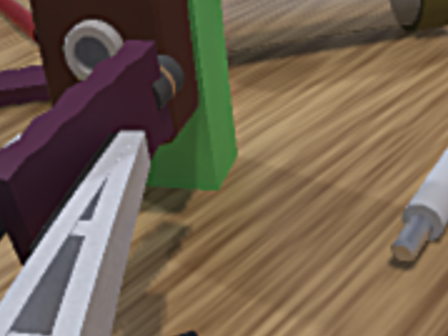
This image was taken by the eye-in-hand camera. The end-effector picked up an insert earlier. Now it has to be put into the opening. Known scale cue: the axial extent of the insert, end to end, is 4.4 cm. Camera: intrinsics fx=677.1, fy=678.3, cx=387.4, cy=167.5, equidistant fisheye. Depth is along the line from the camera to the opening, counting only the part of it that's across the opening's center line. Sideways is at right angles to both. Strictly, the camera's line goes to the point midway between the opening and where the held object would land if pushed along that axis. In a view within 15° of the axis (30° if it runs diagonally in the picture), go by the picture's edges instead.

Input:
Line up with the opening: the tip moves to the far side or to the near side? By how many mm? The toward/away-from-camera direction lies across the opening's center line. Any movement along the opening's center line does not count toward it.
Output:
Far side, 13.4 mm
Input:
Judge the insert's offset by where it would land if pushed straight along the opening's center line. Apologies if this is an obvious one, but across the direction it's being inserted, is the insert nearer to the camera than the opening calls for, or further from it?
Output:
nearer
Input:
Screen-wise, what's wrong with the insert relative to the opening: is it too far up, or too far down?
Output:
It's too far down on the screen.
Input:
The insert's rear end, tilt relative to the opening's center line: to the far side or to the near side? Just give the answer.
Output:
Far side
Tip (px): (166, 73)
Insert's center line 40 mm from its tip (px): (31, 208)
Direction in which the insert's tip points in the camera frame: [0.27, -0.58, 0.77]
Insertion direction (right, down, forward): [0.11, -0.53, 0.84]
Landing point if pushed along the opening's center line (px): (175, 63)
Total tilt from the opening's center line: 11°
